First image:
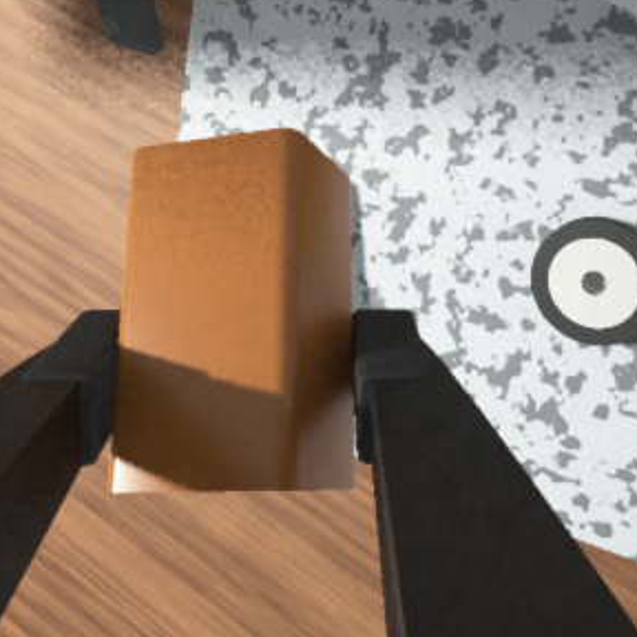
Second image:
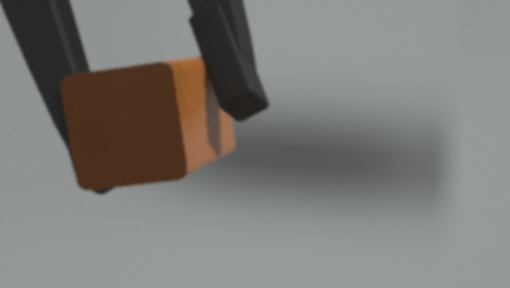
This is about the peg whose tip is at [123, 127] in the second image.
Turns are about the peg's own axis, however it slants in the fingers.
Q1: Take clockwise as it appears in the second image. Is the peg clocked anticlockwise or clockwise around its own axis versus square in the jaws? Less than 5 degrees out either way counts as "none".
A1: clockwise
